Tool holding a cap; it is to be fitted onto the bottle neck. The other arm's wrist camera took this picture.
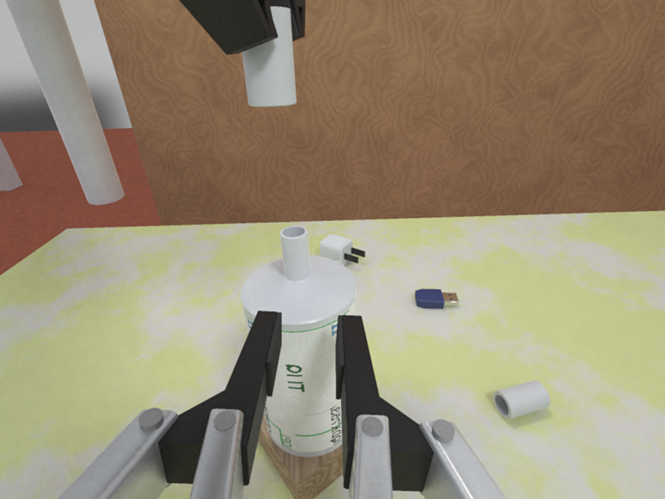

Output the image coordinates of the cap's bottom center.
[272, 104]
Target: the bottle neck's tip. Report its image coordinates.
[293, 231]
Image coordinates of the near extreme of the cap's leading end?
[272, 106]
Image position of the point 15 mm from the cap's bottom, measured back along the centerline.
[267, 51]
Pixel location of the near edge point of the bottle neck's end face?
[294, 238]
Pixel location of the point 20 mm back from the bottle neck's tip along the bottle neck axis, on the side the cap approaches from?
[288, 180]
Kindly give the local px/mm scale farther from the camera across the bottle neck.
1.2
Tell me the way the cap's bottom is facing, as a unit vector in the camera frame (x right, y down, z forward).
[0.02, 0.88, 0.47]
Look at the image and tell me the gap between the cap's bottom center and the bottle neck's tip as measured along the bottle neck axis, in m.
0.0447 m
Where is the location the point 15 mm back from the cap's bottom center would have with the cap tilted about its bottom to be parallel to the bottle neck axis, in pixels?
[266, 51]
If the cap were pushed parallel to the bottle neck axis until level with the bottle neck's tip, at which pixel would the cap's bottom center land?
[286, 227]
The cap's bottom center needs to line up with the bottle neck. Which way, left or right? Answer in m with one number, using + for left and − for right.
-0.0026
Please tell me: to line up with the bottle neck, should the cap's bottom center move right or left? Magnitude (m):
Right, 0.0026 m
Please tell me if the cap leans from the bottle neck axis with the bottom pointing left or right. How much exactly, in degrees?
Left, 1°
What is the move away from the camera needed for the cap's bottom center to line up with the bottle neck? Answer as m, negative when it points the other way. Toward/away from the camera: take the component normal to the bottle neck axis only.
-0.0038
